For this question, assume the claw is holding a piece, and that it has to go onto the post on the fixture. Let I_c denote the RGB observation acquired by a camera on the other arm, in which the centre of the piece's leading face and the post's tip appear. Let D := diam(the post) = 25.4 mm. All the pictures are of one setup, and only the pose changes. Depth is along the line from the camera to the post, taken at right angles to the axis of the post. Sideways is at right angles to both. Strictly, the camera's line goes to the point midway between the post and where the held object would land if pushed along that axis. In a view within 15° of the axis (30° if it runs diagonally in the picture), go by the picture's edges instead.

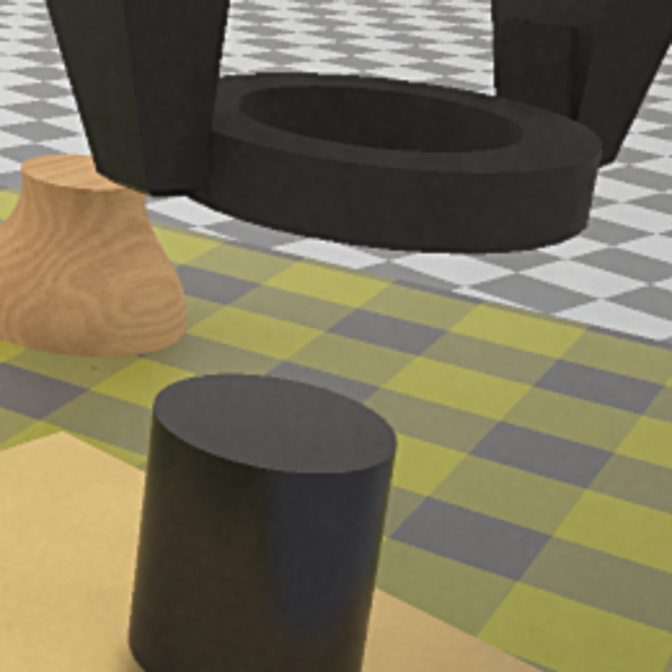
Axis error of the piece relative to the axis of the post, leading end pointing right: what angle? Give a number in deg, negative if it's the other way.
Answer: -0.1
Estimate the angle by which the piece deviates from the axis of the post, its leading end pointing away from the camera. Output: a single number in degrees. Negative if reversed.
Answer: -0.1
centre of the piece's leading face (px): [365, 190]
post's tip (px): [272, 420]
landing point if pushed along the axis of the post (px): [330, 427]

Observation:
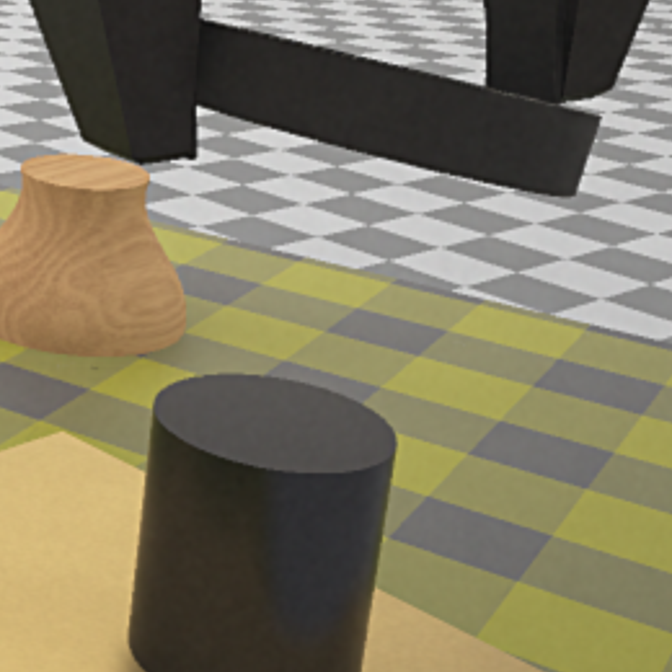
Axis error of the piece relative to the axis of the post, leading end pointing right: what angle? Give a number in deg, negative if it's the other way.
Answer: -8.9
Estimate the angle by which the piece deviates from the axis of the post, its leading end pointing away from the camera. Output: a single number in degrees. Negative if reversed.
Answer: -10.2
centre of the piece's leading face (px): [350, 137]
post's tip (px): [272, 420]
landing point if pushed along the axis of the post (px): [306, 445]

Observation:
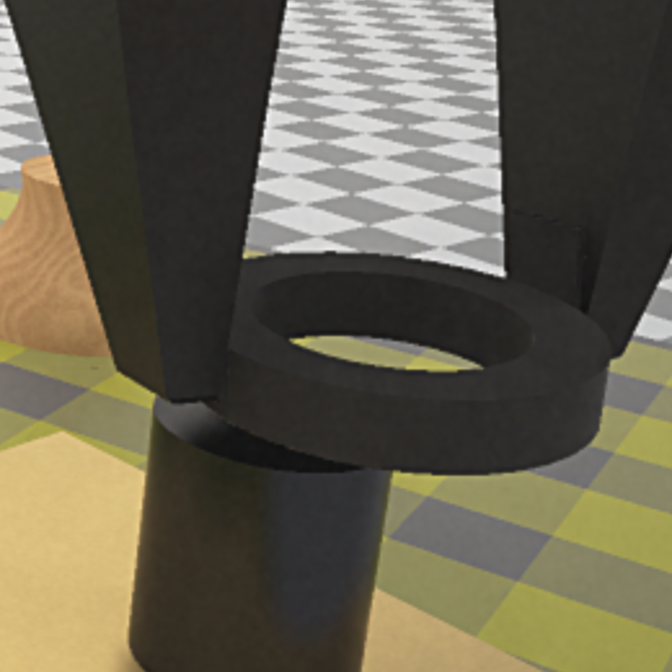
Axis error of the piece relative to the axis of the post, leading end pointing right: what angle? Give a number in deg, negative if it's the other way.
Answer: 1.8
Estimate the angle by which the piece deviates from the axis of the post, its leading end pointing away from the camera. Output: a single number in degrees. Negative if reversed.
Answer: 1.4
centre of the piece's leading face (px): [380, 386]
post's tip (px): [272, 420]
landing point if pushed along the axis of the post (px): [372, 437]

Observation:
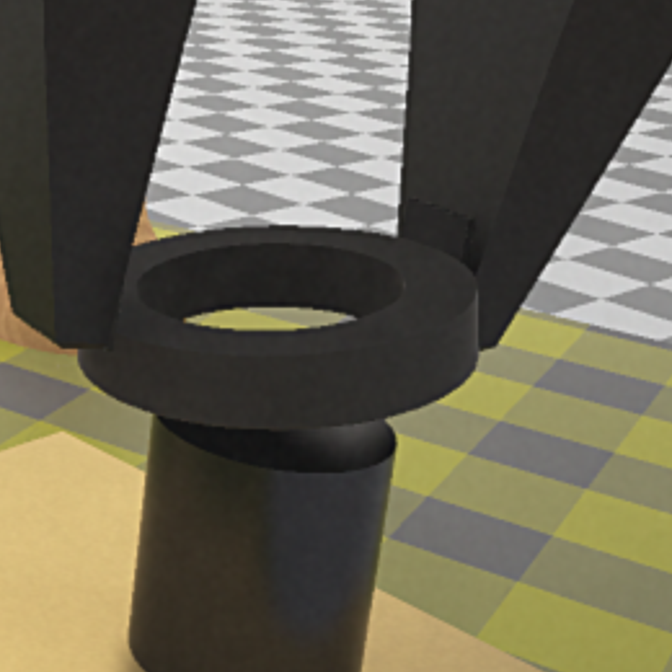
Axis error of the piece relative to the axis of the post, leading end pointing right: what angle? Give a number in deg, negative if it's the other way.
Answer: 8.8
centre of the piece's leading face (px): [269, 351]
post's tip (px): [272, 420]
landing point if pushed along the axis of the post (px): [261, 412]
